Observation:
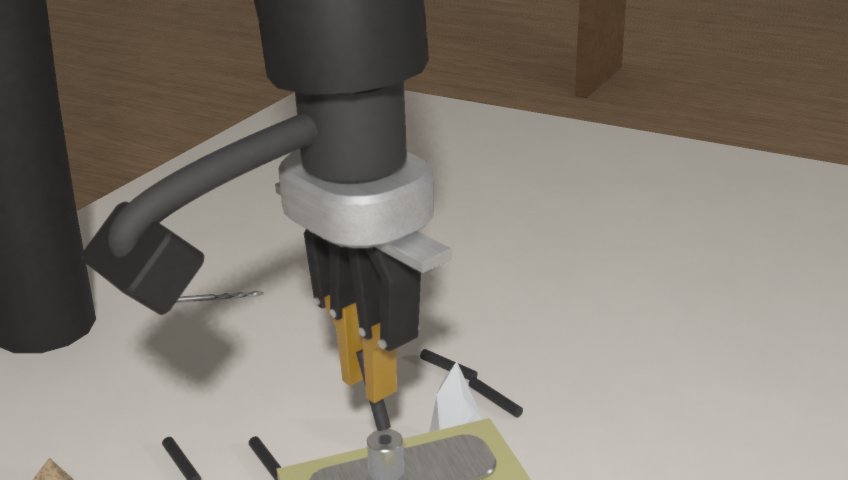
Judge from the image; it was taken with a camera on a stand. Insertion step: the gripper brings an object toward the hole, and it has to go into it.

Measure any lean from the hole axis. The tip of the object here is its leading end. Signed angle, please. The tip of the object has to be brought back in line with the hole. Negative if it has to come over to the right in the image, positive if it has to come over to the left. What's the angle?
12°
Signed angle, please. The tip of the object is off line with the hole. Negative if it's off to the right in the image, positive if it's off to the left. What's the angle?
-12°
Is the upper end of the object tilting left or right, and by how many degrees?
Left, 12 degrees
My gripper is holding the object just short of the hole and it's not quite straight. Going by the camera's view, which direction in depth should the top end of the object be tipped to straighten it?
Toward the camera
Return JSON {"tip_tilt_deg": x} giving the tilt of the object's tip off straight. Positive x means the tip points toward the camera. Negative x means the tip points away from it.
{"tip_tilt_deg": 20}
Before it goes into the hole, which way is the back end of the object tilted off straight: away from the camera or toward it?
The back end is tilted 20° away from the camera.
